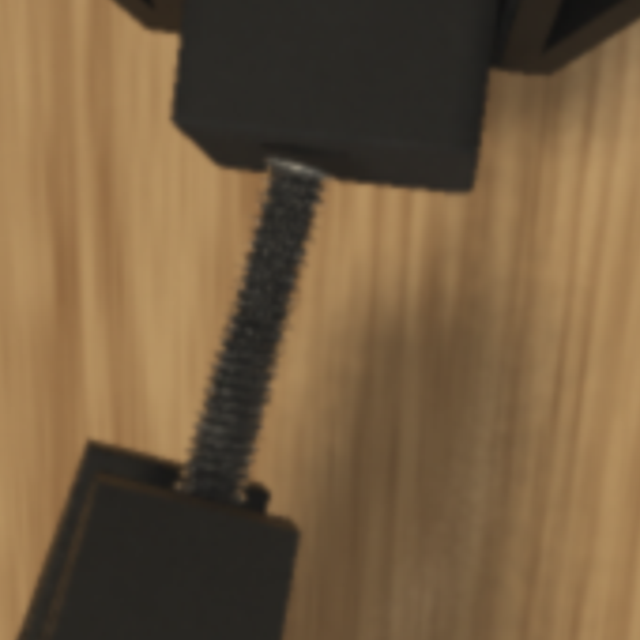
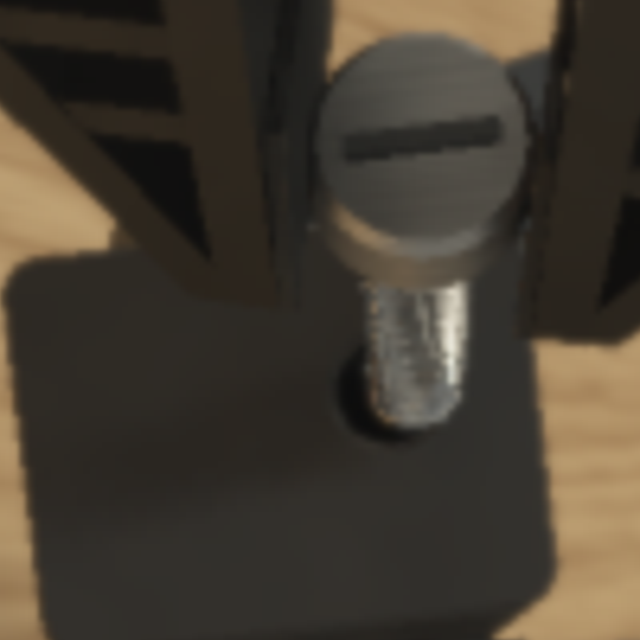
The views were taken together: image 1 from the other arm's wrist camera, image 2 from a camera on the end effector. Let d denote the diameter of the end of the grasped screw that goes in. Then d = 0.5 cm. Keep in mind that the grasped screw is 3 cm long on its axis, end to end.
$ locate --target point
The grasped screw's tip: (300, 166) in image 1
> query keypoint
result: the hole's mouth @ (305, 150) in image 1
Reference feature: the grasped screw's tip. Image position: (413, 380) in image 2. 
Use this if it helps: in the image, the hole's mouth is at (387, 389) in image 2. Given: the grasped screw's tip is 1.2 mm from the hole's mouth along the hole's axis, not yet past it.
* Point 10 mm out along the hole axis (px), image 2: (403, 355)
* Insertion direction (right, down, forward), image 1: [0.12, -0.99, -0.06]

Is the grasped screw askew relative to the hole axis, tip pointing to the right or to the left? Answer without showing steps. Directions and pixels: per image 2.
Right
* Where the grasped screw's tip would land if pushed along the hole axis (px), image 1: (302, 148)
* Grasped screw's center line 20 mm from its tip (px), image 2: (418, 234)
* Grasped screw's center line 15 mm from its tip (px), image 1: (241, 380)

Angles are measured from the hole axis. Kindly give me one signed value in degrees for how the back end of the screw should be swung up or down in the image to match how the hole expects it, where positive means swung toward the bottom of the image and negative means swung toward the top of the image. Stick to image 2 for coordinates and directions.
+8.8°

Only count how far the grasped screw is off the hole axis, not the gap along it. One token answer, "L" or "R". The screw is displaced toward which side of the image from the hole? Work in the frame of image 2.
R

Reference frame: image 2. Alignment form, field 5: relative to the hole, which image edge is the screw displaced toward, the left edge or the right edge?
Right edge
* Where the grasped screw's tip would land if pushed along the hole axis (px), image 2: (411, 384)
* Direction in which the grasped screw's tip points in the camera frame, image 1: [0.27, -0.96, -0.12]

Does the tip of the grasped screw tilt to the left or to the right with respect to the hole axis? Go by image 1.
Right

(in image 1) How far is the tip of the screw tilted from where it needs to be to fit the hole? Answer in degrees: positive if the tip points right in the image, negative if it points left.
+8.9°
